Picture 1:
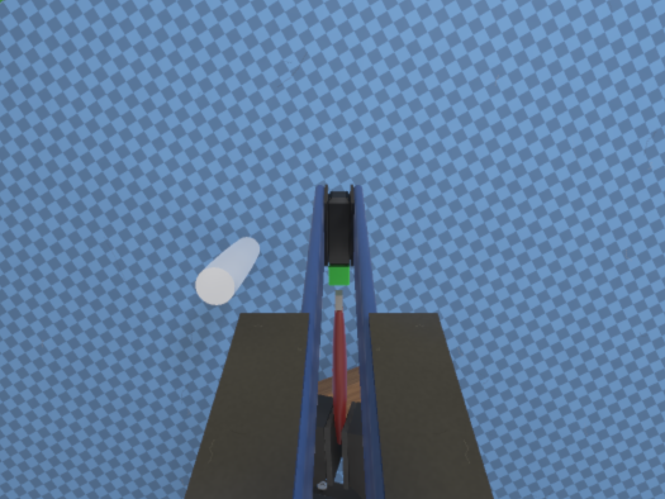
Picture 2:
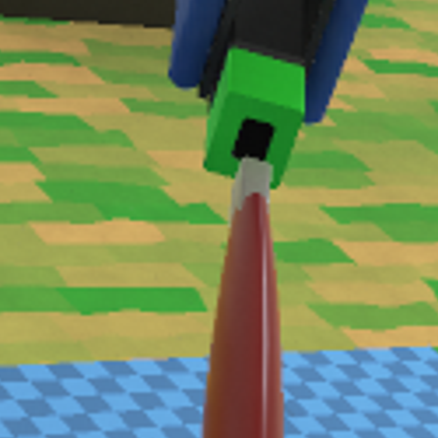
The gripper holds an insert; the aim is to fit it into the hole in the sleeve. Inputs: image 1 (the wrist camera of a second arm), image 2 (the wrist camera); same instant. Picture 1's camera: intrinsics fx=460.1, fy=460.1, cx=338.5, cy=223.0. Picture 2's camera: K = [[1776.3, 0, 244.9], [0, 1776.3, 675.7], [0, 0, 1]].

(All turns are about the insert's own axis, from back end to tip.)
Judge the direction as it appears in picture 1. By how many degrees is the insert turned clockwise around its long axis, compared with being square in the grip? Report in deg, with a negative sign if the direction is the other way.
-16
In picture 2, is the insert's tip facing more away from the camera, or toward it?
Away
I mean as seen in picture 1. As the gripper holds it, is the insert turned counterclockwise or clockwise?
Counterclockwise
